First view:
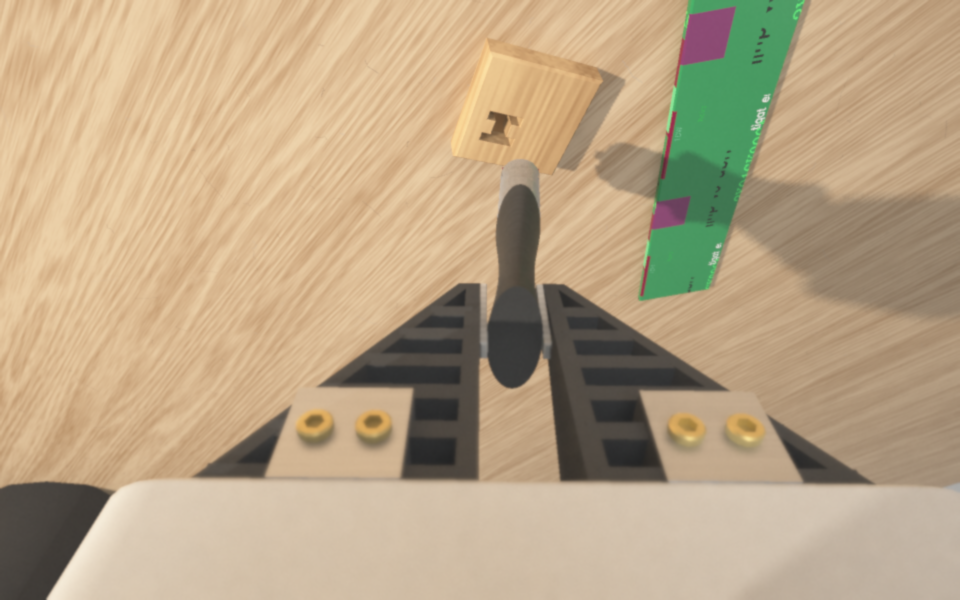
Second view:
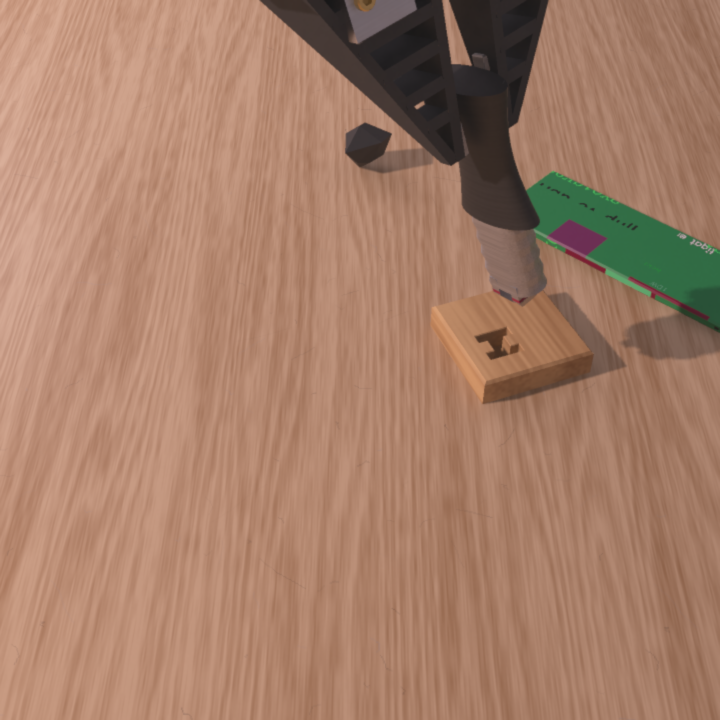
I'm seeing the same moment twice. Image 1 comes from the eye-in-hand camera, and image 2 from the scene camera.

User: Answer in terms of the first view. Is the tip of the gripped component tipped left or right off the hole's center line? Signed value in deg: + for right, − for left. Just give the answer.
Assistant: +7.5
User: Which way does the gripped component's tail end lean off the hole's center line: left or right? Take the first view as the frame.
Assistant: Left
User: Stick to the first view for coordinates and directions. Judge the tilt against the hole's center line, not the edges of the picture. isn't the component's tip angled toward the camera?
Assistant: no
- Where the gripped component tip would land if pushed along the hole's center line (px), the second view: [516, 345]
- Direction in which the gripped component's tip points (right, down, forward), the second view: [0.29, 0.72, 0.63]
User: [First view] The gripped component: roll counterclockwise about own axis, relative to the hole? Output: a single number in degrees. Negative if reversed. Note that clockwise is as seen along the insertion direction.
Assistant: +17.9
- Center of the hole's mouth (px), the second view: [499, 343]
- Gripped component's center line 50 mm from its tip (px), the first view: [516, 278]
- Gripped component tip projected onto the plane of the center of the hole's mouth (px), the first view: [510, 140]
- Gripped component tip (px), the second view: [522, 299]
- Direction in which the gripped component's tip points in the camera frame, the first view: [0.07, -0.63, 0.77]
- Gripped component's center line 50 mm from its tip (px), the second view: [483, 151]
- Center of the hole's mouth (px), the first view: [500, 129]
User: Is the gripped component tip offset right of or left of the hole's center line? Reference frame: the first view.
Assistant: Right
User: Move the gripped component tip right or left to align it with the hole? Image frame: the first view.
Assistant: Left
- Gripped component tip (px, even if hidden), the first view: [519, 177]
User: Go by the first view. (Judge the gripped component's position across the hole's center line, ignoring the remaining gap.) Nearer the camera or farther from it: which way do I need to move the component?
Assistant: Nearer the camera.
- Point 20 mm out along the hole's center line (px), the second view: [505, 291]
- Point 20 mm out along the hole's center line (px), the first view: [511, 171]
